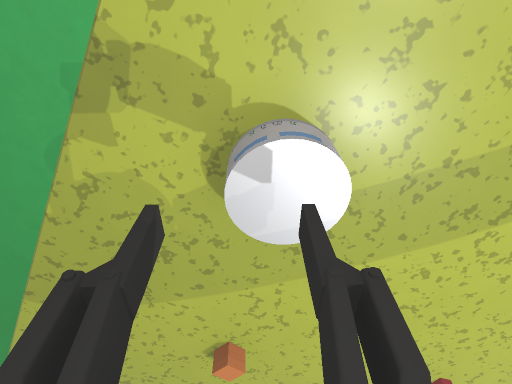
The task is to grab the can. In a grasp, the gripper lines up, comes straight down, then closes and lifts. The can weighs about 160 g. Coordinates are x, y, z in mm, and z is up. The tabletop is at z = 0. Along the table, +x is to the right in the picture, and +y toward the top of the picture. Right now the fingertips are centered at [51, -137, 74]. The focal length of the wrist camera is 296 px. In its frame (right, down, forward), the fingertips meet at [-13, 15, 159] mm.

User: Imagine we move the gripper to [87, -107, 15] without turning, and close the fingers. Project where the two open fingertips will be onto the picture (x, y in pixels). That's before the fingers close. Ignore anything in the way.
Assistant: [232, 127] and [346, 127]

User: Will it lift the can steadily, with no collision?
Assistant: No

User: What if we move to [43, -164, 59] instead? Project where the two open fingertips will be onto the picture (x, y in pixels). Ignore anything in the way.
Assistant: [163, 240] and [281, 239]

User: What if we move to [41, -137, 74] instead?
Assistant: [144, 221] and [282, 220]
